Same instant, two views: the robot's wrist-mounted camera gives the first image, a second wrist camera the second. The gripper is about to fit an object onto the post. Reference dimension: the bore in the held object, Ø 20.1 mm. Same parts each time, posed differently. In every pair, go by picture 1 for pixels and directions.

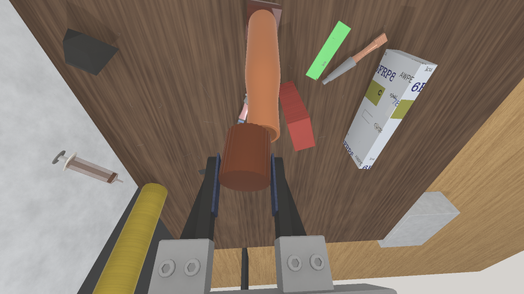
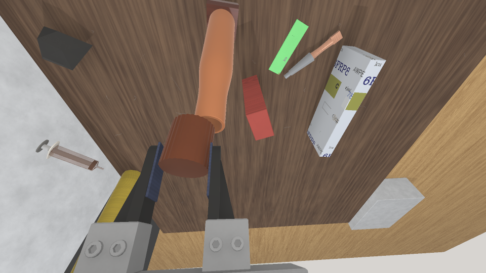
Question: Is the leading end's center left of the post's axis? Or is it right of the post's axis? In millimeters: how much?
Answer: left, 8.0 mm

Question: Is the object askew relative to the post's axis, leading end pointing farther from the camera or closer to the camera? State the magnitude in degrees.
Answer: farther, 2°

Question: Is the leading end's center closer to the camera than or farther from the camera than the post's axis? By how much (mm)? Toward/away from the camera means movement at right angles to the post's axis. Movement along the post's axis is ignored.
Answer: closer, 2.9 mm

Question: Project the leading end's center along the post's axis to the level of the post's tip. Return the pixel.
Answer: (248, 131)

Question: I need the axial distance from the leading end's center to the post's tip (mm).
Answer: 3.9 mm

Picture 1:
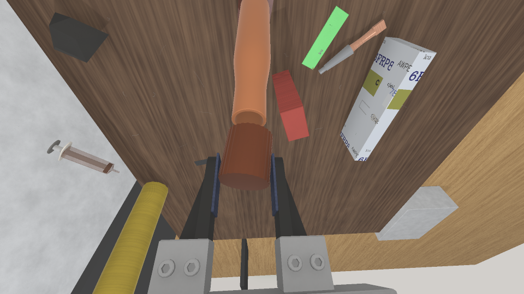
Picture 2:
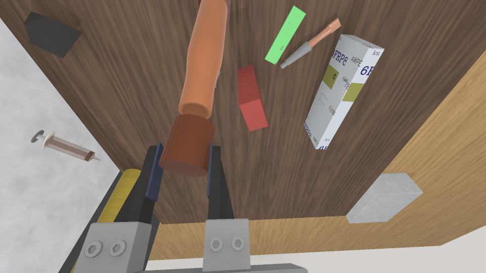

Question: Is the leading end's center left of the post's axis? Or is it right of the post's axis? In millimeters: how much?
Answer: right, 1.2 mm

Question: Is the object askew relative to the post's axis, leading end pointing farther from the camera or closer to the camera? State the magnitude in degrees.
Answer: closer, 1°

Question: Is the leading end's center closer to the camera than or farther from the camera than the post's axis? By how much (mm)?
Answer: farther, 2.0 mm

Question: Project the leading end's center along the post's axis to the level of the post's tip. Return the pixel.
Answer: (251, 123)

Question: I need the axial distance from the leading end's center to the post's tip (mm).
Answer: 8.9 mm

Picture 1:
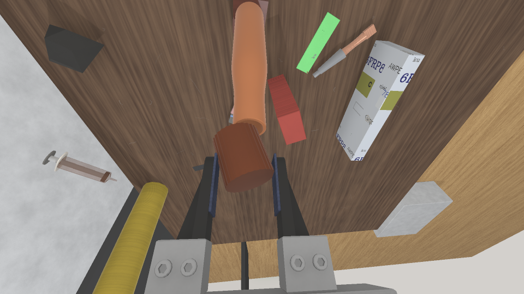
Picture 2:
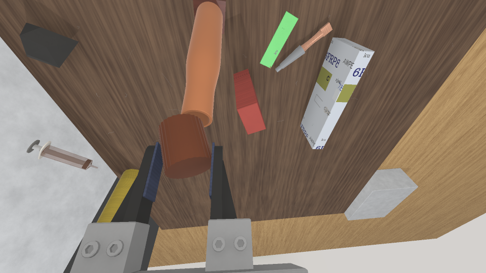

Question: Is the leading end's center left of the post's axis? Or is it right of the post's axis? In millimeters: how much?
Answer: left, 7.3 mm

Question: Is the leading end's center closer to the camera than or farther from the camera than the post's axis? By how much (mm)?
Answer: closer, 2.5 mm

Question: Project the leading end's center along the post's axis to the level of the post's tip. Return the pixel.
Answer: (236, 125)

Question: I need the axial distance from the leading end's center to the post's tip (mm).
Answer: 7.8 mm
